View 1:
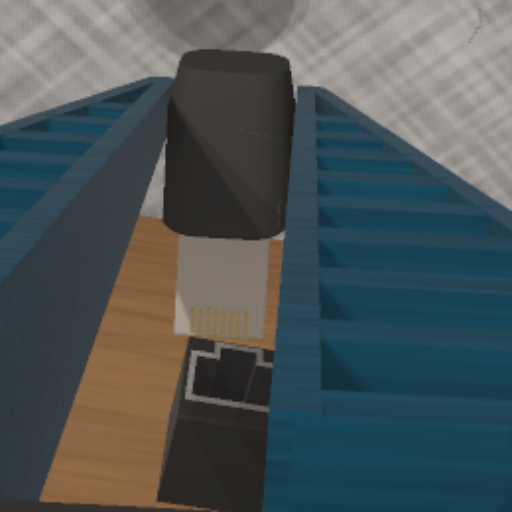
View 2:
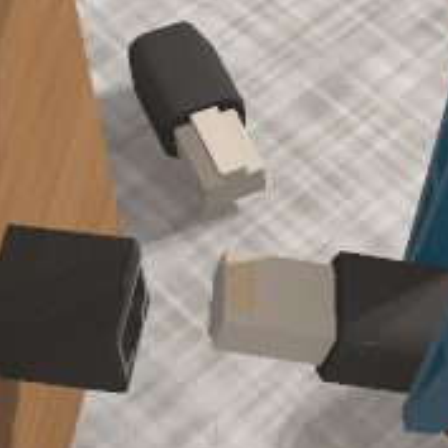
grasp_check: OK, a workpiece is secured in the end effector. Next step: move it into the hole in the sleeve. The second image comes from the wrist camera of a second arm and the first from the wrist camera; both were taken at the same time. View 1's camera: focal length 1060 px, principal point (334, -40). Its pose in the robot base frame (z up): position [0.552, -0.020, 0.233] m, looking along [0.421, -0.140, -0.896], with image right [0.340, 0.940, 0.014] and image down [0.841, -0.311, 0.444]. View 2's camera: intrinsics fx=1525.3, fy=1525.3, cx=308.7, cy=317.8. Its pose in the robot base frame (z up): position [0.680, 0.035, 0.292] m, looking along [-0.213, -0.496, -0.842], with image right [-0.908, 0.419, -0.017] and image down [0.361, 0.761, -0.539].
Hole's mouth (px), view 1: (236, 381)
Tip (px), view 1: (220, 325)
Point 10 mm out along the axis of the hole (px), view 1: (250, 329)
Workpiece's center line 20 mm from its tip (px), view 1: (228, 182)
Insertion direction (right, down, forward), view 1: [-0.24, 0.87, 0.43]
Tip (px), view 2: (217, 298)
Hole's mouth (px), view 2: (133, 317)
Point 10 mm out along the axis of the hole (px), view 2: (209, 326)
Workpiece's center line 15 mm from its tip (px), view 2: (328, 315)
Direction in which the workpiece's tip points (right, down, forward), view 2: [-0.96, -0.15, -0.25]
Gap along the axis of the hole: 10 mm
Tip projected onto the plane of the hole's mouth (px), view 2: (139, 288)
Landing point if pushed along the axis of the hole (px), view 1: (206, 379)

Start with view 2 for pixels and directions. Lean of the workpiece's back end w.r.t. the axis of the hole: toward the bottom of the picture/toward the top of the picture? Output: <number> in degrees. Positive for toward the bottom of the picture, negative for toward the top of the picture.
2

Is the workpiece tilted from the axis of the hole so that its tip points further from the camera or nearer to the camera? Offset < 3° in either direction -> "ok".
Nearer

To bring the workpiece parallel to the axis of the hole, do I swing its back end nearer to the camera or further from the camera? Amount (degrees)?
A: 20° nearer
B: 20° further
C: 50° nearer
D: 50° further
A

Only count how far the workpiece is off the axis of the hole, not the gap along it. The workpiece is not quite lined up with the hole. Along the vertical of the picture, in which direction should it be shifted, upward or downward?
Downward

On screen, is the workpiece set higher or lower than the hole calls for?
higher

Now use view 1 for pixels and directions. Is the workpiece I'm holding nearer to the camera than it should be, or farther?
It's nearer than it should be.

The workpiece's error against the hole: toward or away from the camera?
Toward
